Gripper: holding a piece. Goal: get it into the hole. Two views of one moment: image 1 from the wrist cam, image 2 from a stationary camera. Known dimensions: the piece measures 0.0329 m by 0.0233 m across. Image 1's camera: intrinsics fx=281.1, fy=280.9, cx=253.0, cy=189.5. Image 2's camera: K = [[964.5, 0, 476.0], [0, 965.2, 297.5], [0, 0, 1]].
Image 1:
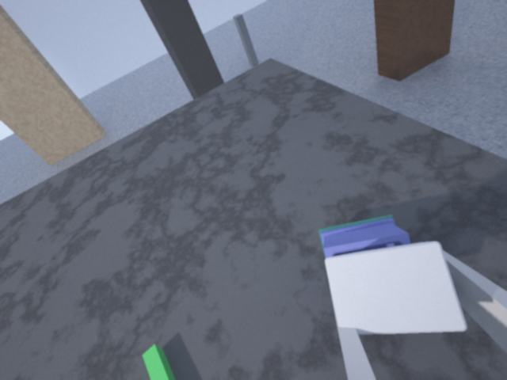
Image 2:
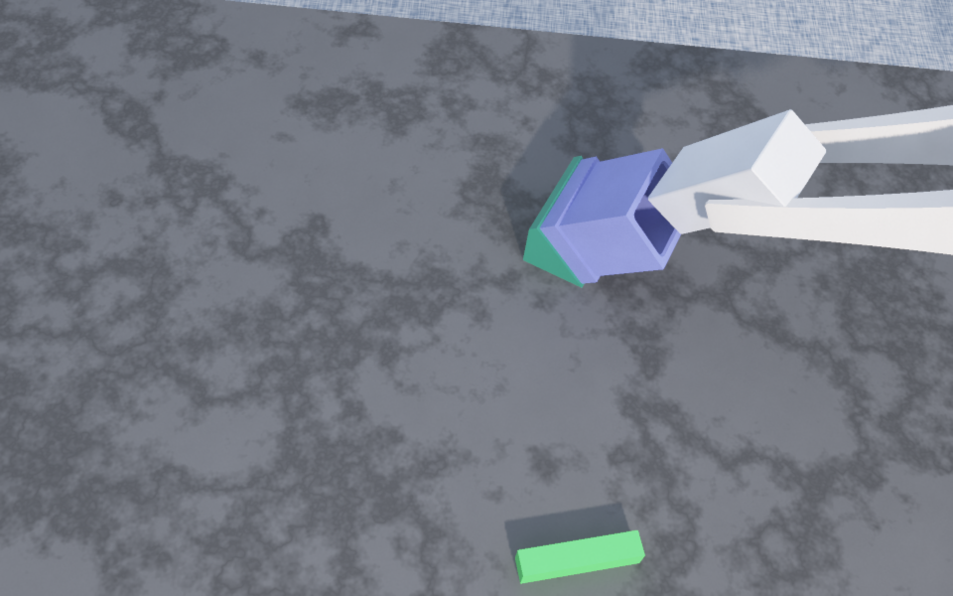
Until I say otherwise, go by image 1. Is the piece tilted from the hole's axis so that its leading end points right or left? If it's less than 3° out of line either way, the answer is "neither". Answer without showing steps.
right

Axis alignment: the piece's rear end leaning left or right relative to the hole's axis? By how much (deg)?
left, 13.3°

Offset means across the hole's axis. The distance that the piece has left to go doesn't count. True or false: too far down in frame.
False

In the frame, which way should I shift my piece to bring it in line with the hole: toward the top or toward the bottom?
bottom

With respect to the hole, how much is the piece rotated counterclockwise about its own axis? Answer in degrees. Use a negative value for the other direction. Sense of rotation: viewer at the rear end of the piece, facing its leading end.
0.0

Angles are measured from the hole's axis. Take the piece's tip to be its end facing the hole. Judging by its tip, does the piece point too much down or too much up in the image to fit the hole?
down

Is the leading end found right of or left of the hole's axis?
right

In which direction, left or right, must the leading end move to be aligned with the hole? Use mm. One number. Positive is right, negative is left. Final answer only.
-9.1
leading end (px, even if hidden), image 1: (394, 271)
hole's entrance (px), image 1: (372, 271)
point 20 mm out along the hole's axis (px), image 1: (378, 284)
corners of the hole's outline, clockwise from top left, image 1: (332, 254), (401, 242), (413, 290), (344, 300)
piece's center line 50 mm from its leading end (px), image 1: (389, 283)
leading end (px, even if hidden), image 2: (682, 190)
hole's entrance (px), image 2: (663, 208)
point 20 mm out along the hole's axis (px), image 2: (701, 202)
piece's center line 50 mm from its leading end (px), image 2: (762, 167)
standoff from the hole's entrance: 6.5 mm
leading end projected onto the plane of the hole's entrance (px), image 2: (670, 192)
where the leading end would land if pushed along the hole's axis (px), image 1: (391, 267)
